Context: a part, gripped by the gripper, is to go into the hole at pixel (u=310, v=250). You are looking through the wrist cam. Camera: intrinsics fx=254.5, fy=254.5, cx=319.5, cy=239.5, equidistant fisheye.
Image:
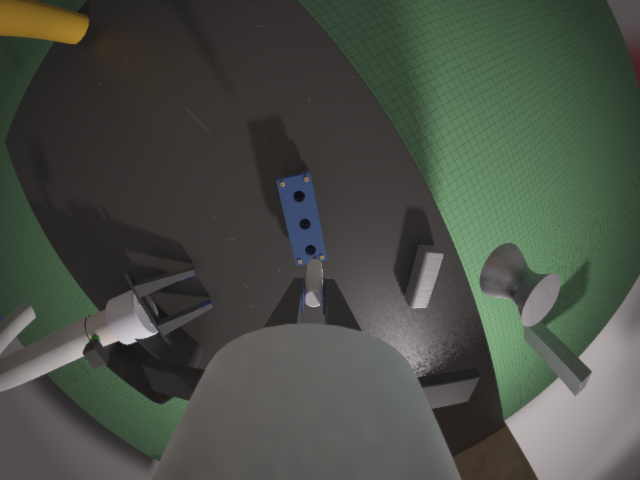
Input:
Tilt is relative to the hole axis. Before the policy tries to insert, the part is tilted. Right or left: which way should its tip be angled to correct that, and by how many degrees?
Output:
Left, 3 degrees

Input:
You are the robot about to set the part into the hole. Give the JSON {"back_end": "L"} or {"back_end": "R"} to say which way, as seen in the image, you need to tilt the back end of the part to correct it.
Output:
{"back_end": "R"}

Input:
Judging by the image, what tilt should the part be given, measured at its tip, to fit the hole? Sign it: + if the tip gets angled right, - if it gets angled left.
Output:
-3°

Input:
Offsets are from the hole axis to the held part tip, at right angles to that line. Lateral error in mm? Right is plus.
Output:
4.2 mm

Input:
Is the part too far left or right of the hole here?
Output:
right

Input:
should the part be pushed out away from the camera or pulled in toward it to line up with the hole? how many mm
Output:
pushed out away from the camera, 12.6 mm

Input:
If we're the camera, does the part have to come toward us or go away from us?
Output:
away from us

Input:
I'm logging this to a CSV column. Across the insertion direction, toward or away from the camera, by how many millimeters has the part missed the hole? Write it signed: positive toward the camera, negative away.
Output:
12.6

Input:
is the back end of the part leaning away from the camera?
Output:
no

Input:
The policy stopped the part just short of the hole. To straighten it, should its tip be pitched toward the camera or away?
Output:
Its tip should be pitched toward the camera.

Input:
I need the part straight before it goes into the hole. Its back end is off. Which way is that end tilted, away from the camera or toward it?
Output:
Toward the camera.
